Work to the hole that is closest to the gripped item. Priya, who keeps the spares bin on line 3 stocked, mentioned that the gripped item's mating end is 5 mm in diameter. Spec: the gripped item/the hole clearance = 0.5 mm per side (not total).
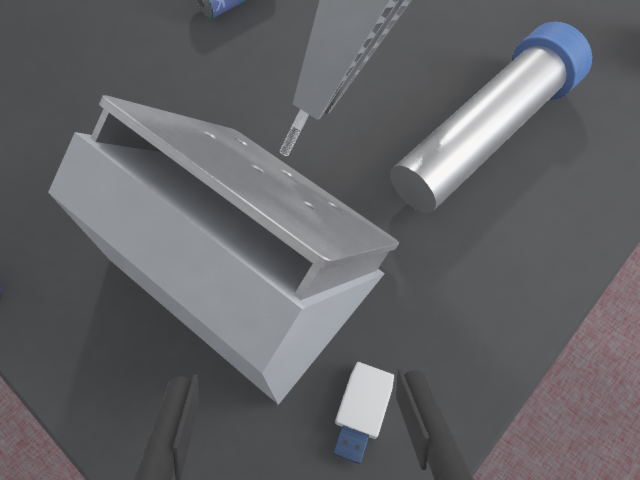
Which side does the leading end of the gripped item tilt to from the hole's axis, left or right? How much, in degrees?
right, 2.4°
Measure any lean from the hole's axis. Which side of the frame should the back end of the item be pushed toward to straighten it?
Right
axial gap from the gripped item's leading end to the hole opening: 8 mm
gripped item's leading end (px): (284, 153)
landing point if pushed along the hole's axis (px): (276, 167)
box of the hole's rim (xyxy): [281, 169, 291, 176]
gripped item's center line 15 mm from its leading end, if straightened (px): (299, 125)
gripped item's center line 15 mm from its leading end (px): (297, 126)
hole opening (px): (286, 173)
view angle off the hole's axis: 79.7°
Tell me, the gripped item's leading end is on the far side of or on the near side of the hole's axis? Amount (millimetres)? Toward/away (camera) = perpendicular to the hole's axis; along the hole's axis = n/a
Can't tell exactly from this view: somewhere between 7 mm to the near side and 5 mm to the far side. I'd look again from closer, or from another side.
